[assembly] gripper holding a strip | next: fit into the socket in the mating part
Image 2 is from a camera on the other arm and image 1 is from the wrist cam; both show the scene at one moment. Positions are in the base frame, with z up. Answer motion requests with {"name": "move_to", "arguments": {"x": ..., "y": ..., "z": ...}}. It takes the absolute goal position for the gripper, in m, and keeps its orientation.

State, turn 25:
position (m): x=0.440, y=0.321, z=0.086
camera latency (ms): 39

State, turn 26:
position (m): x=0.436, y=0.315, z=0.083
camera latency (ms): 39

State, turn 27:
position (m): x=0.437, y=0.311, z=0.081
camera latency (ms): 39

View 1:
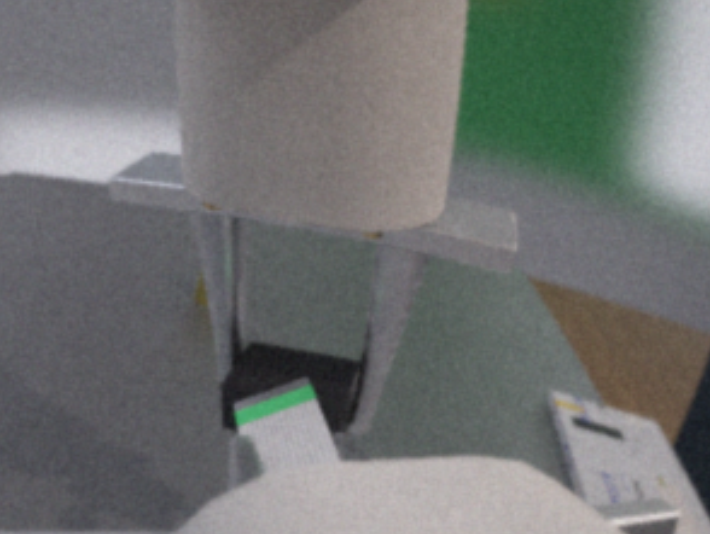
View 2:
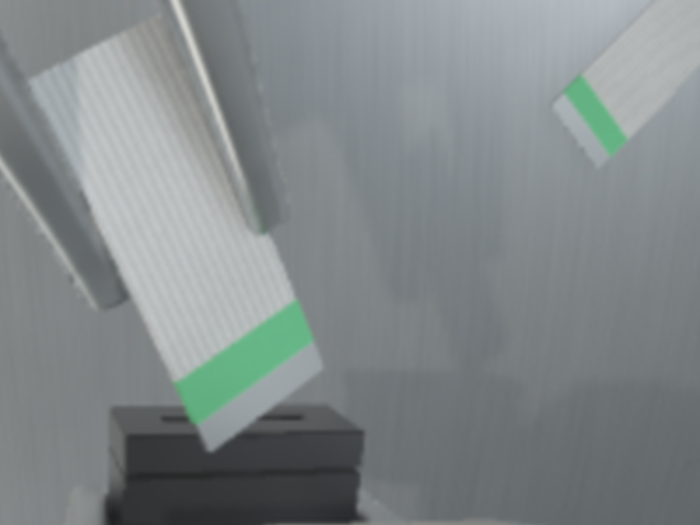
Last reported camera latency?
39 ms
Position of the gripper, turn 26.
x=0.436, y=0.315, z=0.083
